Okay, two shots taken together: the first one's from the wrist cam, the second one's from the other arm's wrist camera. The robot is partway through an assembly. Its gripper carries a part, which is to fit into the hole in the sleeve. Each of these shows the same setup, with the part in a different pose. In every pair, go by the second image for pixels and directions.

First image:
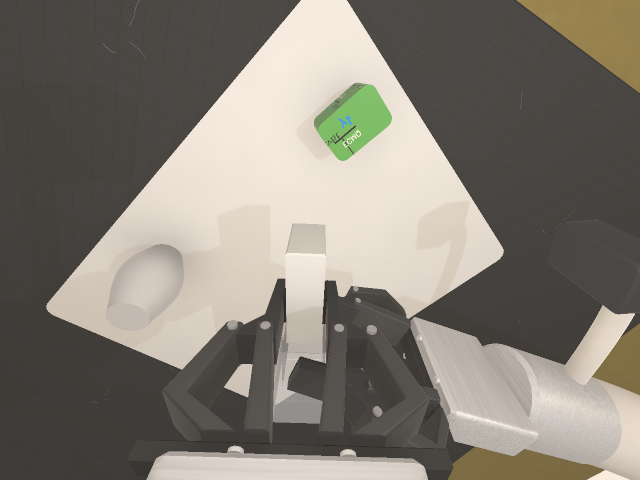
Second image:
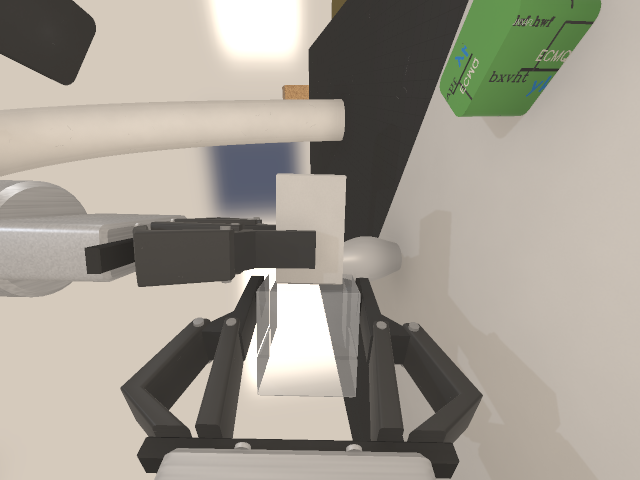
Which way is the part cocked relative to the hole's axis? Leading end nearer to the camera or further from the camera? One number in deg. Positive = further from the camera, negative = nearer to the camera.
0

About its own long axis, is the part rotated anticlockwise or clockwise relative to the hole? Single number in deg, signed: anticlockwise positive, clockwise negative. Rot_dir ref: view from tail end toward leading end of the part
0

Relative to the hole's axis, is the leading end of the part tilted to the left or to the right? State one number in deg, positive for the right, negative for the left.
0

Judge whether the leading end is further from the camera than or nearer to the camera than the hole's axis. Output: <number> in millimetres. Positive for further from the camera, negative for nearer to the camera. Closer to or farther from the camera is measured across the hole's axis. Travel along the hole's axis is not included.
0

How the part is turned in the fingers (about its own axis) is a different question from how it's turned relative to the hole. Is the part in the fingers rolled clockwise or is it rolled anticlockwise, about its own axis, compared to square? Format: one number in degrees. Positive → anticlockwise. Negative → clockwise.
0

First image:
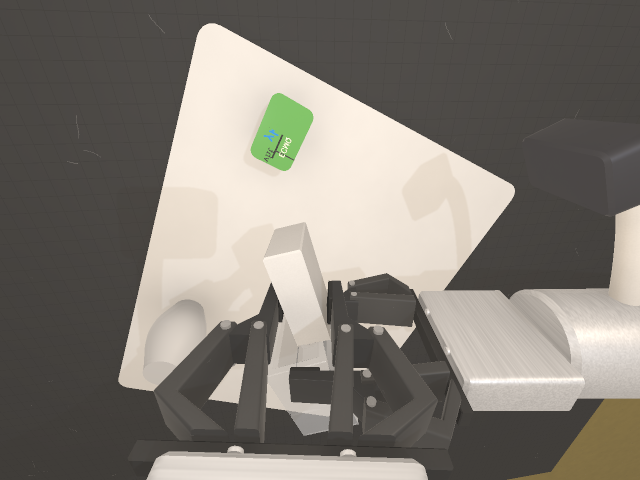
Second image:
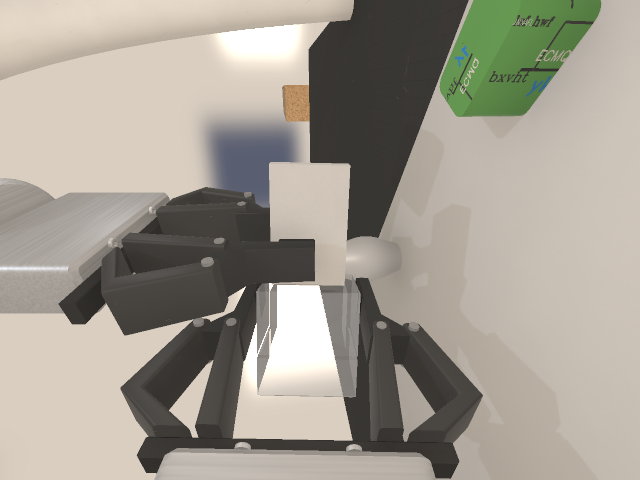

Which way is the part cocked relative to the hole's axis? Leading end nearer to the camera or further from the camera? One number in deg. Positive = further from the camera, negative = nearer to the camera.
6

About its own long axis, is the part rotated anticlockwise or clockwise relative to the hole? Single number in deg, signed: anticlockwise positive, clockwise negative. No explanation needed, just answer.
0

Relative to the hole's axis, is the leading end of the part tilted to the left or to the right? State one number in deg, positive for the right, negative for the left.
0

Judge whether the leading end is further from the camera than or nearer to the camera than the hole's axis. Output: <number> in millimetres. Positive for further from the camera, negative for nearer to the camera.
-14

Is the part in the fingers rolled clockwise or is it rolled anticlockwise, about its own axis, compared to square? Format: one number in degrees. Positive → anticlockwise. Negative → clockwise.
0

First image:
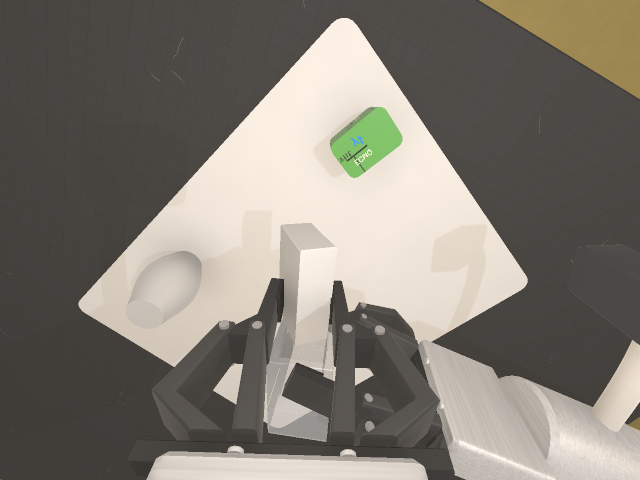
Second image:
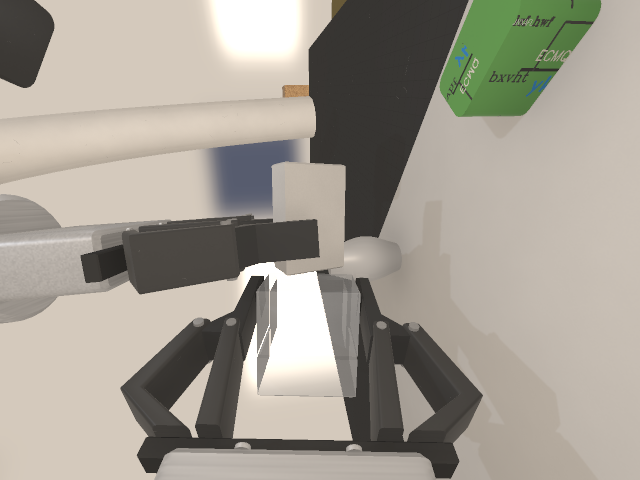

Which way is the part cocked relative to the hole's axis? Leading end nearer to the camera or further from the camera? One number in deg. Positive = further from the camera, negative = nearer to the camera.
2

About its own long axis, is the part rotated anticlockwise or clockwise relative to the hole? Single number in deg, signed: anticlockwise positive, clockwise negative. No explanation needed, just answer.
29

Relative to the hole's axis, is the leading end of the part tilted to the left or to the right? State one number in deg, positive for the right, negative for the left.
1

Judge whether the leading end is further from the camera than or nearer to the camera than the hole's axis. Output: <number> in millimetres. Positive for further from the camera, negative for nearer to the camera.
4

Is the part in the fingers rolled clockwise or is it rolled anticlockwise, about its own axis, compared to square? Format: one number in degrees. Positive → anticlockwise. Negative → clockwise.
22
